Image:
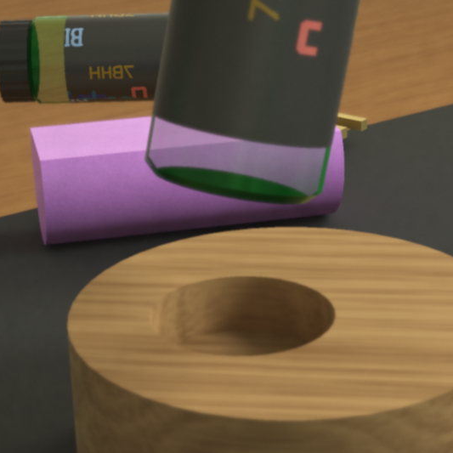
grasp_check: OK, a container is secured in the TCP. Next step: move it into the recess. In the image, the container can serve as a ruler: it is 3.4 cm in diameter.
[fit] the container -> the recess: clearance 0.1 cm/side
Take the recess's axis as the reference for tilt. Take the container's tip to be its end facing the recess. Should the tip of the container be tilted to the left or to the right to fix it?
The tip should be tilted to the right.
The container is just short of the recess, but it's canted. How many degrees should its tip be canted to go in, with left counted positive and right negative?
-12°
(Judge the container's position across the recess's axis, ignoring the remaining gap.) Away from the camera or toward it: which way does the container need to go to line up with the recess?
toward
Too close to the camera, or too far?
Too far.
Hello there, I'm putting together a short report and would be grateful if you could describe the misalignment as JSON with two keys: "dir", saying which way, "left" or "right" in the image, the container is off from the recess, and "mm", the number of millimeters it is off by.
{"dir": "left", "mm": 1.4}
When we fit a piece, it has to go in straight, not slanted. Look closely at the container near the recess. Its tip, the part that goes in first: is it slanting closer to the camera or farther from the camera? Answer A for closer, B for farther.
A
